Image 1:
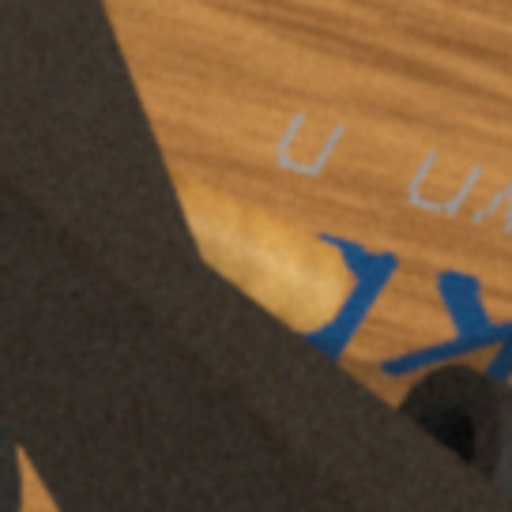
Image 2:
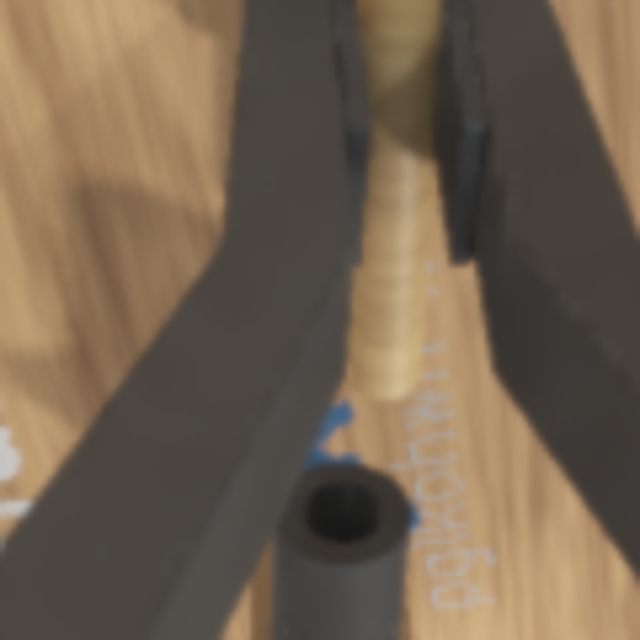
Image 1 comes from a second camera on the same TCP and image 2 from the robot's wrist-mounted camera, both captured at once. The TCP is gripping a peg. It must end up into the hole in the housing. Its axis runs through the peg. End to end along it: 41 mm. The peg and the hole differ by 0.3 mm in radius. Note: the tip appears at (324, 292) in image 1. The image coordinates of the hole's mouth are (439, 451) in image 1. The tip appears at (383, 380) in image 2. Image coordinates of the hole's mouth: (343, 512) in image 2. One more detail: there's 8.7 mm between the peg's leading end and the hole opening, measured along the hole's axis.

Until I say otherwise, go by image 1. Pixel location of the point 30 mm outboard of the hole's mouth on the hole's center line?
(12, 264)

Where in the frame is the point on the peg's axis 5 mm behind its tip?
(255, 259)

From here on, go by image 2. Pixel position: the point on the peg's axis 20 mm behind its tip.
(392, 173)

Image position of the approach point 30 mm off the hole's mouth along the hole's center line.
(360, 228)

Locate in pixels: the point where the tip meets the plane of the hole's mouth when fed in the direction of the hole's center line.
(377, 454)

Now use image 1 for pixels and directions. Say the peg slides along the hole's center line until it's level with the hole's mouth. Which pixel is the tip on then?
(440, 344)

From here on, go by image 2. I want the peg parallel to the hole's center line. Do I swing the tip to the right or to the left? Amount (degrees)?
1.2° left

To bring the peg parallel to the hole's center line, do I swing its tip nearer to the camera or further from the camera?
Further

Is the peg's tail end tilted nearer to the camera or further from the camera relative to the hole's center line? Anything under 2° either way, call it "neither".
Further

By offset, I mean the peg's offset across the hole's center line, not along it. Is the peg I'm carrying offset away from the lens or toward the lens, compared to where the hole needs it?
It's offset away from the lens.

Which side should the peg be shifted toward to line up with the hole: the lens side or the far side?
the lens side

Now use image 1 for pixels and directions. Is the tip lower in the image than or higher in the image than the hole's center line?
Higher
